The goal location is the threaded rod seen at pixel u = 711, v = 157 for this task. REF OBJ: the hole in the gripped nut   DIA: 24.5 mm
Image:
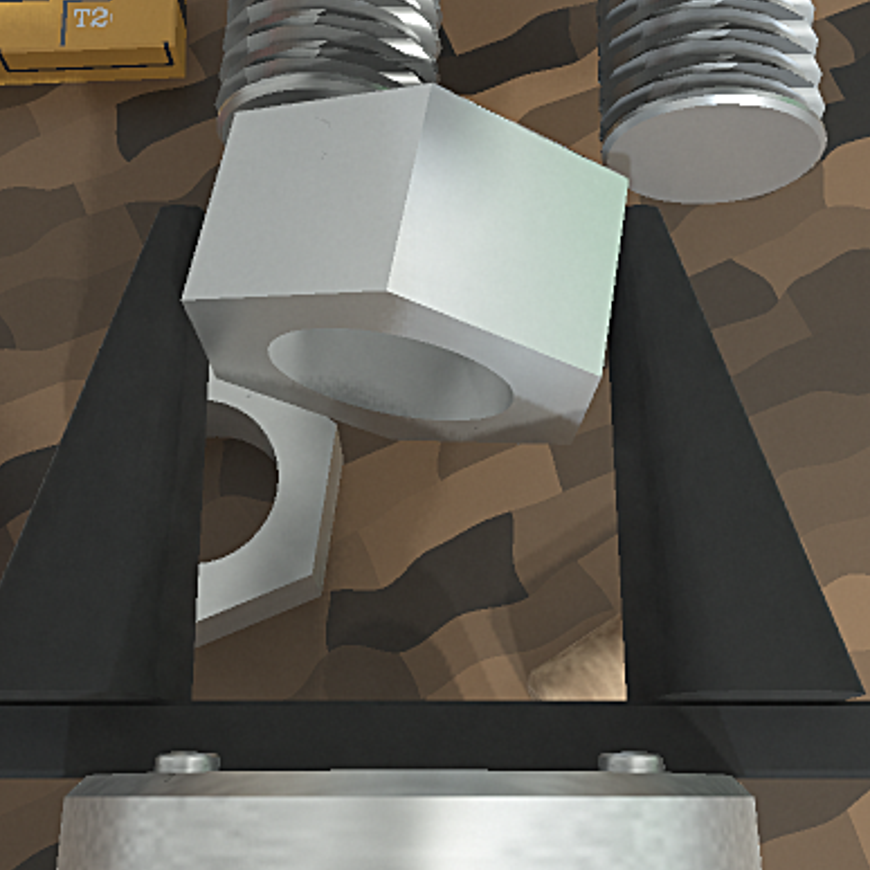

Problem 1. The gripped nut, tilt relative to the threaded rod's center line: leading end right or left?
Right
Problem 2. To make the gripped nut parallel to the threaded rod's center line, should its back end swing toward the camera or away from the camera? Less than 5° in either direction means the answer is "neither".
neither
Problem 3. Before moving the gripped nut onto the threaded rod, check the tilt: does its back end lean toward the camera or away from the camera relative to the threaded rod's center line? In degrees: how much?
Toward, 1.3°
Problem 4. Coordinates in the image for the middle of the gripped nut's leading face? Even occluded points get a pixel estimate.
(428, 195)
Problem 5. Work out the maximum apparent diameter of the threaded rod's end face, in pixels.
213 px
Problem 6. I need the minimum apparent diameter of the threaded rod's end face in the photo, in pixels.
98 px
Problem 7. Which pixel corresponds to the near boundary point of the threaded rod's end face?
(722, 103)
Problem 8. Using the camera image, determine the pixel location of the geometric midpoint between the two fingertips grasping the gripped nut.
(409, 225)
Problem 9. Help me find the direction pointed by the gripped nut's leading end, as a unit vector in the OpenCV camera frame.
[0.19, -0.90, 0.39]
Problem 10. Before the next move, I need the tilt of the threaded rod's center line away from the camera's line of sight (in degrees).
61.7°
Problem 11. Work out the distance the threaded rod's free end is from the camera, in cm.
13.4 cm
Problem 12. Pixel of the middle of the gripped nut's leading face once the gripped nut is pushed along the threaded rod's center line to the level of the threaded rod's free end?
(430, 150)
